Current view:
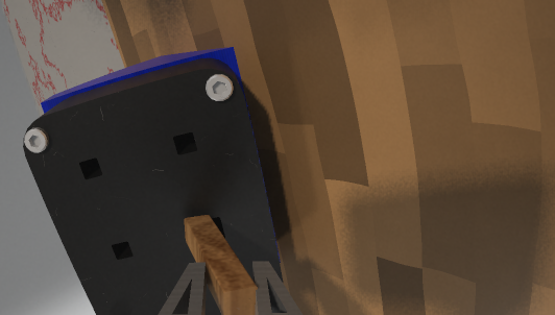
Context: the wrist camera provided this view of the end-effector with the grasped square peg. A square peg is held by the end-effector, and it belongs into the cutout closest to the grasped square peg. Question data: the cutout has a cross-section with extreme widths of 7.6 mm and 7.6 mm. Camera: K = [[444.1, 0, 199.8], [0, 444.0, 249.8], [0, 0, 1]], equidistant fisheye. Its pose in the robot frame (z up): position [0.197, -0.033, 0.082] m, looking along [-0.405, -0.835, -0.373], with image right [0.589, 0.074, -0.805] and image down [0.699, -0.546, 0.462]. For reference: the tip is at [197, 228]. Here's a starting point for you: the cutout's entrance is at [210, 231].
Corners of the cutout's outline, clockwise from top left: [193, 222], [220, 216], [226, 239], [200, 245]
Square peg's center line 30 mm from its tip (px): [230, 285]
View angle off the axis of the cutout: 28 deg
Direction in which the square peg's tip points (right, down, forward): [-0.24, -0.46, 0.86]
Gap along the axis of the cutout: 3 mm
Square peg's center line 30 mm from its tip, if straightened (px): [195, 292]
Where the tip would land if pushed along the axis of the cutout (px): [197, 223]
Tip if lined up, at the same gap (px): [210, 235]
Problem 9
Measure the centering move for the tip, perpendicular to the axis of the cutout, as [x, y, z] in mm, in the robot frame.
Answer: [3.0, -1.9, -2.3]
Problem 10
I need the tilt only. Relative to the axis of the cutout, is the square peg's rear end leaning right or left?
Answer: Right
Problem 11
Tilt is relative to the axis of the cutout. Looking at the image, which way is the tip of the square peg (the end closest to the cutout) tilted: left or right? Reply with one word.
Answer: left
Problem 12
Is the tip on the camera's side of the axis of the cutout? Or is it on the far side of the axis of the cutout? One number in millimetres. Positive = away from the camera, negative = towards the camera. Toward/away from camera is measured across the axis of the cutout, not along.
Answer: -2
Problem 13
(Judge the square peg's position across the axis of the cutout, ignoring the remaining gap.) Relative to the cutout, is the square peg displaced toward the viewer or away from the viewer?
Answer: Toward the viewer
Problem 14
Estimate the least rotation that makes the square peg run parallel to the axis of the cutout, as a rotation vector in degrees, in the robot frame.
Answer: [7, -13, 1]
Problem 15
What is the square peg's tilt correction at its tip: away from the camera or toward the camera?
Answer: The tip needs 3° toward the camera.
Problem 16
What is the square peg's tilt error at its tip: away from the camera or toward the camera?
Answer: The tip is off by 3° away from the camera.
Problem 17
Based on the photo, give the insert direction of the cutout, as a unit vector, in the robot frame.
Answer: [-0.70, -0.44, -0.57]
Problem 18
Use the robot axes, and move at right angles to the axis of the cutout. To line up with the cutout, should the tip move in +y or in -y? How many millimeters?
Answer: -y, 2 mm
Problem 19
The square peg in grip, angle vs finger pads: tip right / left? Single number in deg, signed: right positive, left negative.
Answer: -17
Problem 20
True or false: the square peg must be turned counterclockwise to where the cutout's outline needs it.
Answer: True
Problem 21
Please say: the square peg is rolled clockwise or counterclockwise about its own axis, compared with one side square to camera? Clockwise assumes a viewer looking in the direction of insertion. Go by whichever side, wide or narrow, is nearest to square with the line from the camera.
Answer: Clockwise
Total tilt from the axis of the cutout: 15 deg
